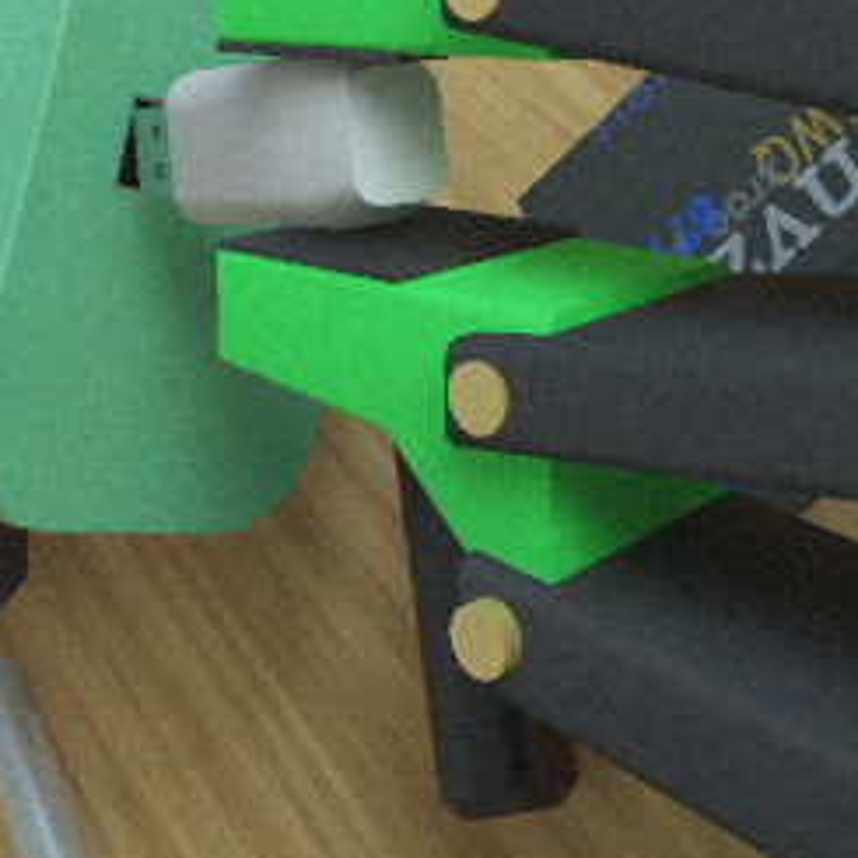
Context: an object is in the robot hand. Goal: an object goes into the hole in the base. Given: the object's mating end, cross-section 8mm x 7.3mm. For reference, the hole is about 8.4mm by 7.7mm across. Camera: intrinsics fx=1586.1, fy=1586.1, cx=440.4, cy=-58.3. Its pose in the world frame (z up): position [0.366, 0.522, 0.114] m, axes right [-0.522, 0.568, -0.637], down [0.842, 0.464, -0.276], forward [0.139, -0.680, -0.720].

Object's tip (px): (172, 148)
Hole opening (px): (157, 147)
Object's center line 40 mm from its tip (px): (373, 134)
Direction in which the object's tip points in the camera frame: [-0.51, 0.14, 0.85]
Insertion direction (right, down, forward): [-0.75, 0.00, 0.66]

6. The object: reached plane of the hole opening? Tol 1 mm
No
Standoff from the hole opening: 5.6 mm
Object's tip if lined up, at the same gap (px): (193, 152)
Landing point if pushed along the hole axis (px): (136, 143)

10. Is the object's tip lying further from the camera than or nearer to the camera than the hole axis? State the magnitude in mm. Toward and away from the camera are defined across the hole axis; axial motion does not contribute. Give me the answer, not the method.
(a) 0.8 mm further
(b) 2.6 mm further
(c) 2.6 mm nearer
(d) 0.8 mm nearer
c

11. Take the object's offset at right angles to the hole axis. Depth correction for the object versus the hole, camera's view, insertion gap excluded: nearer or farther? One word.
farther

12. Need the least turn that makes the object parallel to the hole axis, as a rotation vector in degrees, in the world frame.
[-17, -9, -3]

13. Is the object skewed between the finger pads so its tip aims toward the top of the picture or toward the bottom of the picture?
Down

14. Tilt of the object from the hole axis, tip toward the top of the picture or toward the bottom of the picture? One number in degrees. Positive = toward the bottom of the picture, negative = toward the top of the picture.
+4

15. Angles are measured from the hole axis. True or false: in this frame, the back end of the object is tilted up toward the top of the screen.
True

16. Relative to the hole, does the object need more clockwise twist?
Yes.

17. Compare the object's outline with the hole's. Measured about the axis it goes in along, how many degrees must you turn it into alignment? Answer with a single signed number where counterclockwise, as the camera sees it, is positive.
-17 degrees

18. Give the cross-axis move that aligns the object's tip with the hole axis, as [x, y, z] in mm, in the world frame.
[0.0, 0.0, -2.6]

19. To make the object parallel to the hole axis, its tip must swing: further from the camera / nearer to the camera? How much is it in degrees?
Nearer, 19°

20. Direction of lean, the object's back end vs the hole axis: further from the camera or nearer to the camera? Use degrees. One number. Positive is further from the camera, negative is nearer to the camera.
-19

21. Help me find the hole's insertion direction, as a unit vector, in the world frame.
[0.48, -0.88, 0.00]
